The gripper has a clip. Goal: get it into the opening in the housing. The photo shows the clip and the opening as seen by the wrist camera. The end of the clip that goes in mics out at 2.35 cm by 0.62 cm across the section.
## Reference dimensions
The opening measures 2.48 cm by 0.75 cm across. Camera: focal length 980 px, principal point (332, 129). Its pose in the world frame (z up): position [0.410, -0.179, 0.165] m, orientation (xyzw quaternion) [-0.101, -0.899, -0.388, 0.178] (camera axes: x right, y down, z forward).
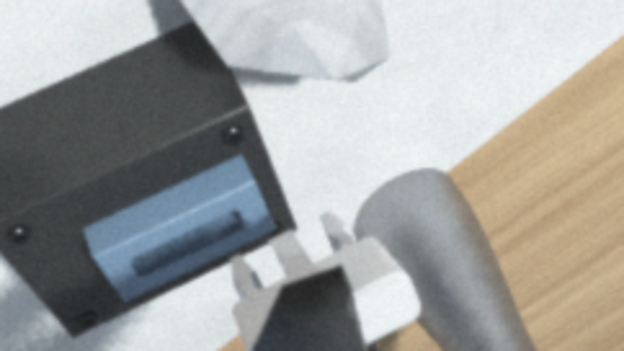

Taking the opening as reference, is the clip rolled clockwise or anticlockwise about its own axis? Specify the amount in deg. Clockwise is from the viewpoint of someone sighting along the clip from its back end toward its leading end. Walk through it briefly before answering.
Across its leading end, its midline runs from (235, 272) to (336, 223)
Matched to the opening, that would run from (235, 273) to (336, 223)
So it's rolled about 0°
Answer: 0°
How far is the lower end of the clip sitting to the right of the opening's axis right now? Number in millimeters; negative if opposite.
+17.2
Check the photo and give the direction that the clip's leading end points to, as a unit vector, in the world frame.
[-0.07, 0.52, -0.85]
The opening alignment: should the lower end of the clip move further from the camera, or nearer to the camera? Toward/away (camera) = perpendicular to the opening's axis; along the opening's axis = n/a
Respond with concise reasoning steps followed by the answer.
Leading end at (286, 247), opening at (188, 243)
Gap along the axis ≈ 20.1 mm
Pushed straight in, it lands at (249, 174)
Its miss has a component of 37.1 px nearer to the camera
Scale that way ≈ 3.02 px/mm
Offset = 37.1 / 3.02 = 12.3 mm
Answer: Further
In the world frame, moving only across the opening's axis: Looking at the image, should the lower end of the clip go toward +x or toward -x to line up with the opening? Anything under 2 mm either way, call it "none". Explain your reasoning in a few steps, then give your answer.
Move to the right ≈ -17.2 mm, along [-0.99, -0.14, 0.00]
Move further from the camera ≈ 12.3 mm, along [-0.14, 0.99, 0.00]
x: -17.2 × -0.99 + 12.3 × -0.14 = 15.3 mm
Answer: +x
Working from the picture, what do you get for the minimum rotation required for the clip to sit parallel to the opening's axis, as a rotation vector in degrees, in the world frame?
[-31, -4, 0]
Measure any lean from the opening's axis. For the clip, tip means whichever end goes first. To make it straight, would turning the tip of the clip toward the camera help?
Yes
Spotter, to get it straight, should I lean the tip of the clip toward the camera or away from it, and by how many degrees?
Toward the camera, 31°
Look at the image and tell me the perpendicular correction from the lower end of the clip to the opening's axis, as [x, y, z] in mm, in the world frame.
[15.3, 14.5, 0.0]
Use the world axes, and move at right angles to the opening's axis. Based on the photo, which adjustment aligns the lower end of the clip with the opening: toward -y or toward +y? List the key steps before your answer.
Move to the right ≈ -17.2 mm, along [-0.99, -0.14, 0.00]
Move further from the camera ≈ 12.3 mm, along [-0.14, 0.99, 0.00]
y: -17.2 × -0.14 + 12.3 × 0.99 = 14.6 mm
Answer: +y
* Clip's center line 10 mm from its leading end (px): (298, 267)
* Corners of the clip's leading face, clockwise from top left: (229, 259), (330, 209), (342, 236), (242, 286)
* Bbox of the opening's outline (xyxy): [127, 207, 246, 278]
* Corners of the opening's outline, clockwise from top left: (127, 260), (237, 207), (246, 227), (139, 278)
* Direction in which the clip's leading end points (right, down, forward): [-0.25, -0.24, 0.94]
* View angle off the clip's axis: 24°
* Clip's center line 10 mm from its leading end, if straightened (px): (306, 288)
